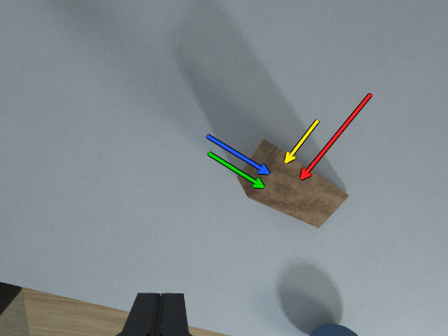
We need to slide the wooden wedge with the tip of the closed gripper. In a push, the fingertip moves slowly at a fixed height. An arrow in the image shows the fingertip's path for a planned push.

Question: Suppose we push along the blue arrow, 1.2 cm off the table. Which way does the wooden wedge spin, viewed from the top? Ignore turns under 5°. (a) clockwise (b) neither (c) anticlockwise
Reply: b
